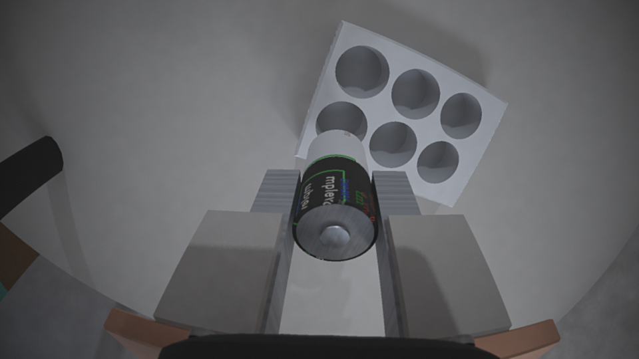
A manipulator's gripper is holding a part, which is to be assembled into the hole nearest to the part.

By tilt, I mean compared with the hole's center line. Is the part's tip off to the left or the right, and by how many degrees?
The right, 3°
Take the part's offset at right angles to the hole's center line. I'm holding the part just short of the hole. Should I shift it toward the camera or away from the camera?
I should shift it toward the camera.
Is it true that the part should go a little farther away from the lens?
No
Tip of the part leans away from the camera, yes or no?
No
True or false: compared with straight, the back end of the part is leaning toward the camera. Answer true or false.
false
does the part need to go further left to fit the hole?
no
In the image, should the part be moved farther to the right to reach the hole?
Yes
